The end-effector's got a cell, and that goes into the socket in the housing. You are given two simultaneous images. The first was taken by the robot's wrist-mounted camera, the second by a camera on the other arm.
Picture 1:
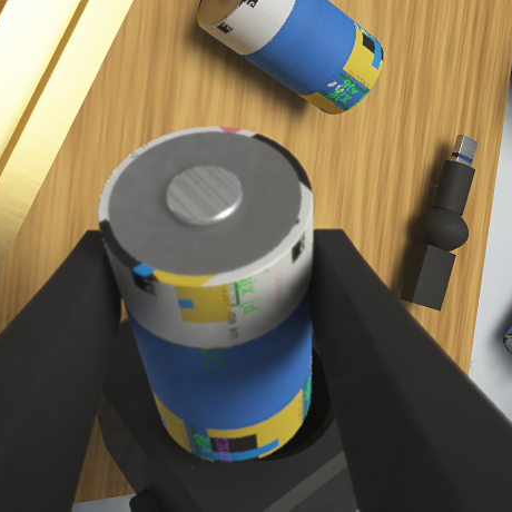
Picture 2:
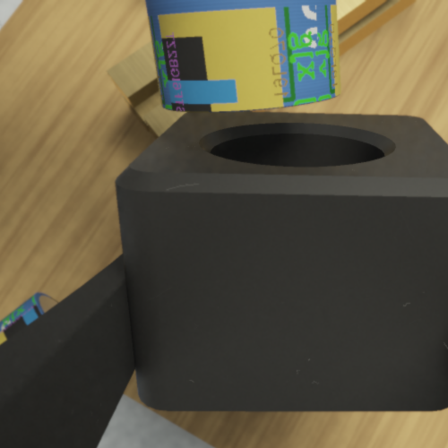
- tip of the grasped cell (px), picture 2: x=252, y=99
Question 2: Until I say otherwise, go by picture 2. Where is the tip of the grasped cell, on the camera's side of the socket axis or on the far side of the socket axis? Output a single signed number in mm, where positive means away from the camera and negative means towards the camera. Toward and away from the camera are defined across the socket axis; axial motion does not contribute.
-1
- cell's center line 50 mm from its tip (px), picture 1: x=211, y=242
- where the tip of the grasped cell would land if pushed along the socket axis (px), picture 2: x=253, y=142
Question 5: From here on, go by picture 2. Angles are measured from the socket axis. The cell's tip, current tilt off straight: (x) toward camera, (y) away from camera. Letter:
x
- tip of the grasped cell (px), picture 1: x=233, y=389
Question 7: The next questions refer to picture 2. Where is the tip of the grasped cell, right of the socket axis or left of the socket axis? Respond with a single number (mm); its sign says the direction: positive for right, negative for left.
-9
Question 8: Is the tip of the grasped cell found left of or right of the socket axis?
left
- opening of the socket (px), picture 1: x=258, y=381
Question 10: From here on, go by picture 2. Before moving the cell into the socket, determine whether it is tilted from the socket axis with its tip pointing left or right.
right
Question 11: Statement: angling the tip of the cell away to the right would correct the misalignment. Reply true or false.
false
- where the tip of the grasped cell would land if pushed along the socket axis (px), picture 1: x=233, y=407
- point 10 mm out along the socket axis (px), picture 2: x=298, y=89
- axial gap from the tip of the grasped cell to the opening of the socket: 8 mm
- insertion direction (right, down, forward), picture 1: [-0.03, 0.68, 0.73]
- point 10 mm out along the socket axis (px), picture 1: x=260, y=358
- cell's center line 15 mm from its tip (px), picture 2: x=243, y=13
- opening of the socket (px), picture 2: x=298, y=141
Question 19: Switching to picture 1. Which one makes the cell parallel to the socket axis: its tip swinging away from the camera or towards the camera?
towards
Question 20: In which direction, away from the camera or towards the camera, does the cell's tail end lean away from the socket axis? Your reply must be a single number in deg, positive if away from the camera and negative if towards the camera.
-2
